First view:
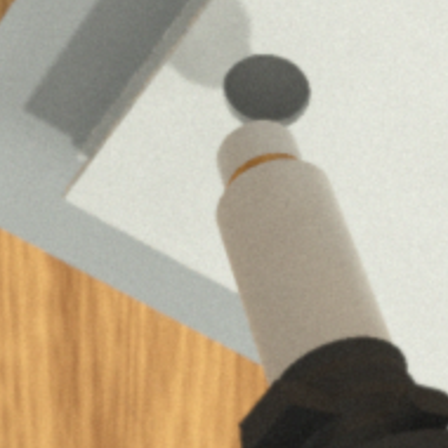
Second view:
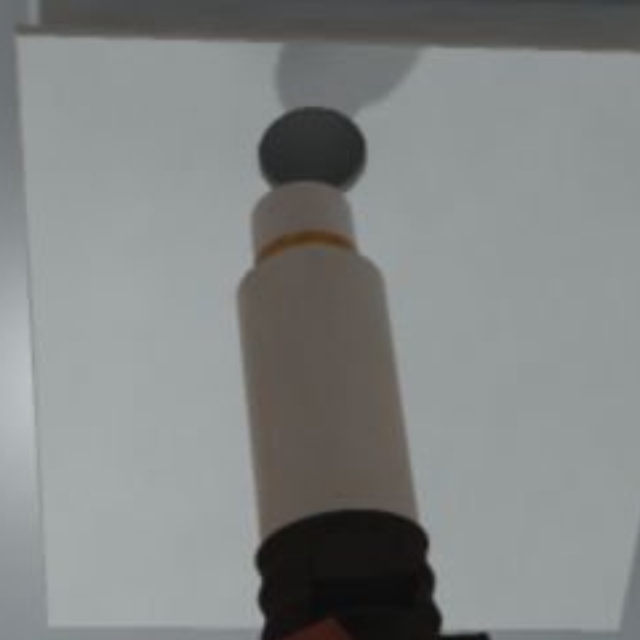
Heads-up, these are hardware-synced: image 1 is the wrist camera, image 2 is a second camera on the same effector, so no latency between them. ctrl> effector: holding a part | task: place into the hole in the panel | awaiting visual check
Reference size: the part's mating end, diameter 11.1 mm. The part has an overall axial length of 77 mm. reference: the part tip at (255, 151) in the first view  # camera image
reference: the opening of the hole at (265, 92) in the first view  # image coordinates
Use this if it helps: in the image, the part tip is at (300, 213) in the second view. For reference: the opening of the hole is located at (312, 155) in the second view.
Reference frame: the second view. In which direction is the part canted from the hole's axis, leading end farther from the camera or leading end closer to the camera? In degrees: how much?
18.4° closer
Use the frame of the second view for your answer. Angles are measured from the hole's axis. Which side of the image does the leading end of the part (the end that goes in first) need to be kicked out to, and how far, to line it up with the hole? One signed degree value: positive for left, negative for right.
-2.5°
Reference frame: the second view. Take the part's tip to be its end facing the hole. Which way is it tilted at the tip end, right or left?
left
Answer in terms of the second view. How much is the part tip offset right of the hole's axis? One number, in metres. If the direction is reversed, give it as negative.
-0.0018
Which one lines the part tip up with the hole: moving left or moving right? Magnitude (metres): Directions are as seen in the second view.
0.0018 m right
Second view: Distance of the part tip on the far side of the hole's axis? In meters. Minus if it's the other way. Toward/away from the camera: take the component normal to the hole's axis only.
0.0004
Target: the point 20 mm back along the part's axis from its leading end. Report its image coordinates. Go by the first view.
(293, 257)
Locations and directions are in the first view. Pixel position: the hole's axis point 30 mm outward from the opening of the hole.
(248, 225)
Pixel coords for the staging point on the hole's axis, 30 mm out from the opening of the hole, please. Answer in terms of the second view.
(324, 306)
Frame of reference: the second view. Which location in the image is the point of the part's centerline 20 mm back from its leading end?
(319, 368)
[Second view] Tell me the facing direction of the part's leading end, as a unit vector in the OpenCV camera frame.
[-0.09, -0.71, 0.70]
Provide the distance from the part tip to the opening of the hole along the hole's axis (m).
0.0120
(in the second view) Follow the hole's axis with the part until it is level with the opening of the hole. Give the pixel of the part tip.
(297, 159)
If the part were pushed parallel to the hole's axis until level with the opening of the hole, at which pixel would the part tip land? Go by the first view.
(262, 103)
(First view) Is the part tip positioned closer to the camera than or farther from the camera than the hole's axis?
farther
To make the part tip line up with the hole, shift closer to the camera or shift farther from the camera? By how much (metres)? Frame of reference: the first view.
0.0018 m closer
